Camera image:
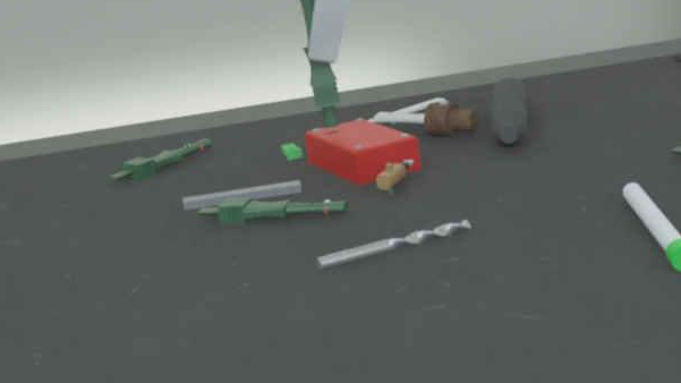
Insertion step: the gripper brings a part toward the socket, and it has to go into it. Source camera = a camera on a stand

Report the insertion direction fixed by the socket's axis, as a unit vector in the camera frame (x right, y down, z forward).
[0.11, 0.97, 0.22]

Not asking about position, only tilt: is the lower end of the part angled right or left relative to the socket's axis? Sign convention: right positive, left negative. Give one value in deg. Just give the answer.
4

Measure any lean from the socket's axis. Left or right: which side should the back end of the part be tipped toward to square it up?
Right

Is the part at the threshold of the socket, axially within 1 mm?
No

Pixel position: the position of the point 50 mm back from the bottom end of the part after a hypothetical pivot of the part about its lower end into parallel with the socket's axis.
(321, 45)

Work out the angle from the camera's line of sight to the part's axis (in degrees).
81 degrees

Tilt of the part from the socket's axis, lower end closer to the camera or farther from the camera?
Closer

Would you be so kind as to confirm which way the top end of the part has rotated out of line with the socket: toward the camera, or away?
Away

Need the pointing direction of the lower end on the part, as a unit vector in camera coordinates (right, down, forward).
[0.18, 0.97, 0.14]

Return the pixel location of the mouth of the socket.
(331, 132)

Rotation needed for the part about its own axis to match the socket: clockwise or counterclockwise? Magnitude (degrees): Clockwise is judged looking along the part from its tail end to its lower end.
Can't tell exactly from this view: probably between 8 degrees clockwise and 32 degrees counterclockwise. I'd look again from closer, or from another side.

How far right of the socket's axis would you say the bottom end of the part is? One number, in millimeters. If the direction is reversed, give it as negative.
0.9

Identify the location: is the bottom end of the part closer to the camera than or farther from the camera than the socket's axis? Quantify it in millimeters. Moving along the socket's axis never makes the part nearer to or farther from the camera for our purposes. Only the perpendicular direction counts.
Can't tell exactly from this view: somewhere between 6.0 mm closer and 6.0 mm farther. I'd look again from closer, or from another side.

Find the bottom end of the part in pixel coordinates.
(332, 127)

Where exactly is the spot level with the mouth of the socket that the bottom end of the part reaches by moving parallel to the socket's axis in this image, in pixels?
(333, 134)

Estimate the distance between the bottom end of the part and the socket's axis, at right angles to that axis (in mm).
4.5 mm
